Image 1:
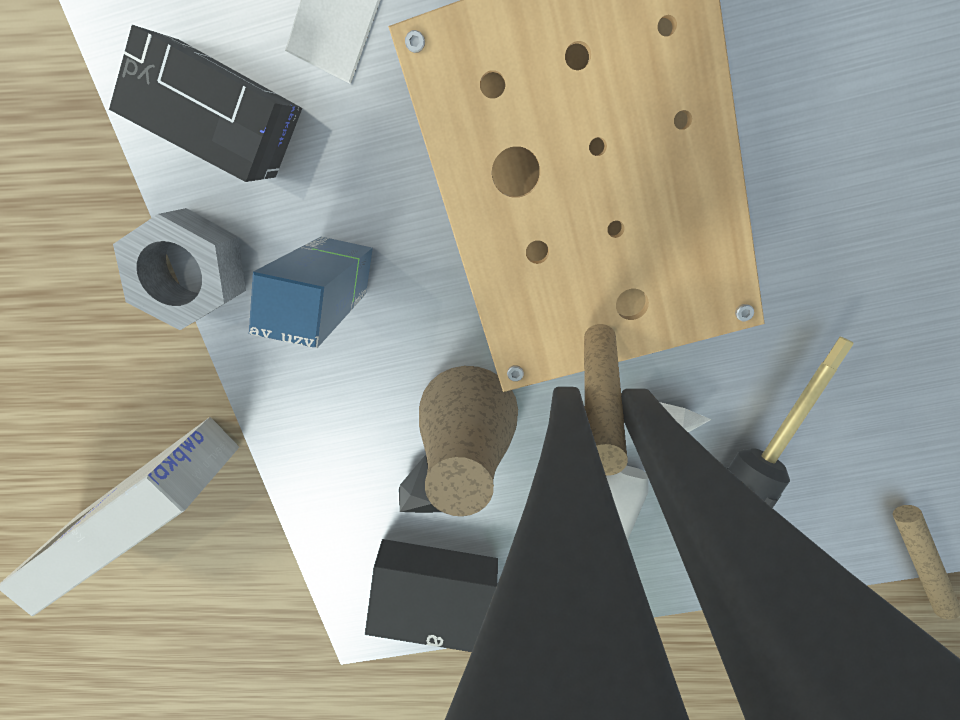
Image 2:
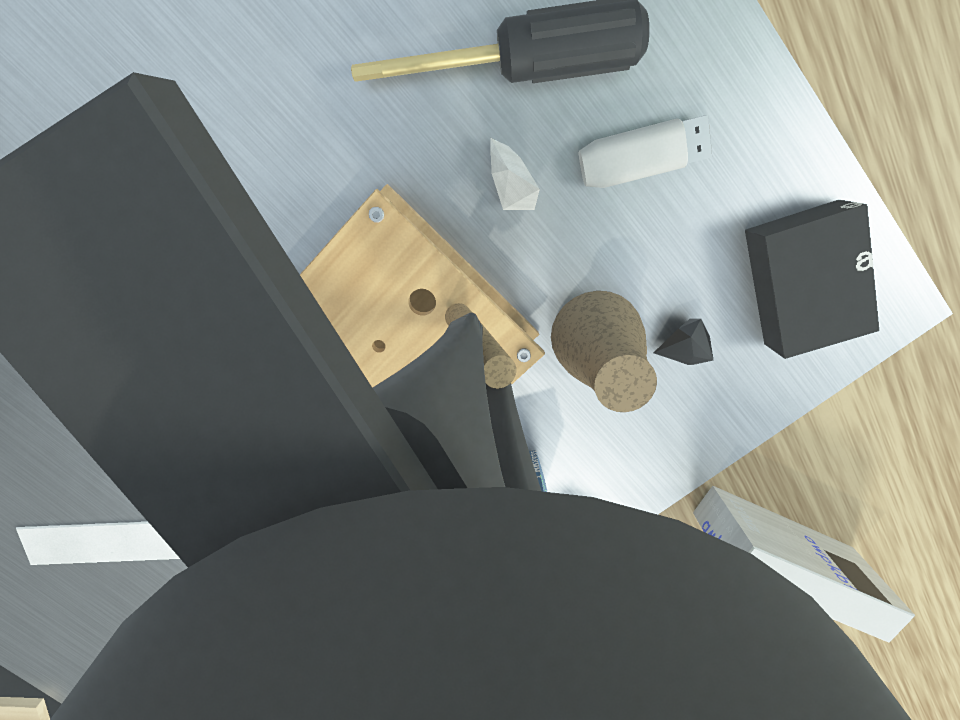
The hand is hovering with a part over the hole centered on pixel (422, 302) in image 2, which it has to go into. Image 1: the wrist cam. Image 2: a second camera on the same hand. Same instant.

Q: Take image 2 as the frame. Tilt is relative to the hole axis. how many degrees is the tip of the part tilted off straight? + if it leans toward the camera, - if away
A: -4°

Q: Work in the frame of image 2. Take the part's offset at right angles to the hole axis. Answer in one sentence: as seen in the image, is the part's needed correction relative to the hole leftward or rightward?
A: Its needed correction is leftward.

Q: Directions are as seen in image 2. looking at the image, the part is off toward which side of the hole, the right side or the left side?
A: the right side

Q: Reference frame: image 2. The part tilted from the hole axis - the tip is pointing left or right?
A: Left

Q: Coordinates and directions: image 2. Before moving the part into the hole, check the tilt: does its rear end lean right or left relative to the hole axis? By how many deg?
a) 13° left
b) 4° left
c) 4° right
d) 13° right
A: d

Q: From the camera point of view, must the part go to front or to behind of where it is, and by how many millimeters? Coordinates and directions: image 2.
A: To front, 1 mm

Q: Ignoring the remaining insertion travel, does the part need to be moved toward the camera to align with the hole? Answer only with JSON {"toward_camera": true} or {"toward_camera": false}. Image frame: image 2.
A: {"toward_camera": true}
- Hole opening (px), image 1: (632, 304)
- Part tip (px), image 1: (599, 337)
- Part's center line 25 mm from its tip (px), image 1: (602, 386)
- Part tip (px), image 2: (458, 316)
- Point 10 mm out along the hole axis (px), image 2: (419, 310)
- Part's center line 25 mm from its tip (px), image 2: (474, 338)
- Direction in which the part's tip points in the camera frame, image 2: [-0.24, -0.34, 0.91]
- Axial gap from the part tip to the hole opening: 4 mm
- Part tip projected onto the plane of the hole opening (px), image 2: (458, 313)
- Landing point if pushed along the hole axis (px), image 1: (597, 333)

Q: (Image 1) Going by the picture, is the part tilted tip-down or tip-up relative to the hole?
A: tip-up
